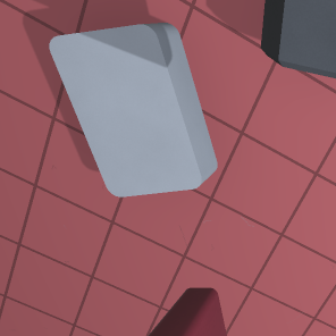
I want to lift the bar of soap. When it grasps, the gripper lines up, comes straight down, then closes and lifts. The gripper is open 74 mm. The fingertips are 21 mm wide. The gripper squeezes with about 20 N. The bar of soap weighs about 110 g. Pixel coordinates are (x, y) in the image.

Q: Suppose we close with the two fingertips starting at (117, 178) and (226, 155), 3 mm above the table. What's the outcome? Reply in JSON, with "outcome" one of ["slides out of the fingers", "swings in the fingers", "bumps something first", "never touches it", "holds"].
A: {"outcome": "holds"}
